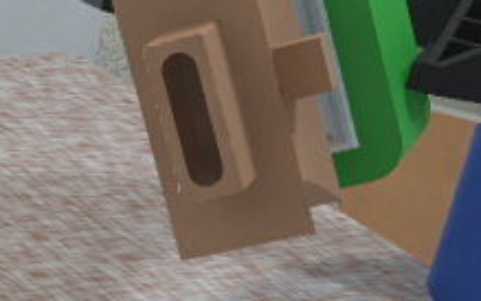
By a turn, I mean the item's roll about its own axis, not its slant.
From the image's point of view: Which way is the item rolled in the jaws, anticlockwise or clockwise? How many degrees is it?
anticlockwise, 29°

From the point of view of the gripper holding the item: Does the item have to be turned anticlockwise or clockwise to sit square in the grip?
anticlockwise

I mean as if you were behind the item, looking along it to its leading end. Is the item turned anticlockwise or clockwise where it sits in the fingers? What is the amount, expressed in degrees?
clockwise, 29°

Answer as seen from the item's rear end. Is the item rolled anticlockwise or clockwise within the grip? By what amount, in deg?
clockwise, 29°
